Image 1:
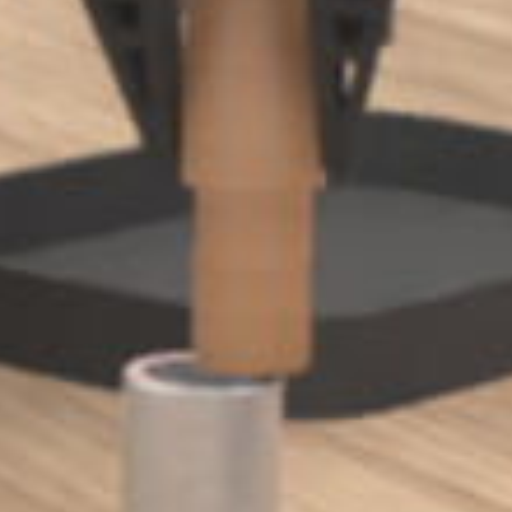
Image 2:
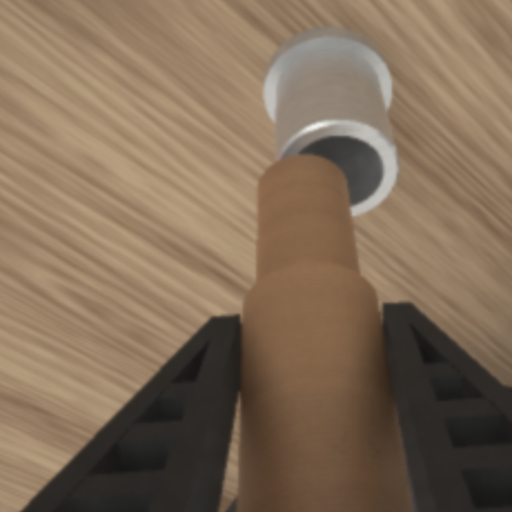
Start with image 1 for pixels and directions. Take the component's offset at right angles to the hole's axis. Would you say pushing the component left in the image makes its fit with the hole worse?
No

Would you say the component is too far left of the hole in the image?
No

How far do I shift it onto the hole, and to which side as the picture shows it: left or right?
5.5 mm to the left

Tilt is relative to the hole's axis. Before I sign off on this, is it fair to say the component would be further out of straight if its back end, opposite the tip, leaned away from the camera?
Yes

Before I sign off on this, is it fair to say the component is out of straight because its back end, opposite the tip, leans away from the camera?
Yes
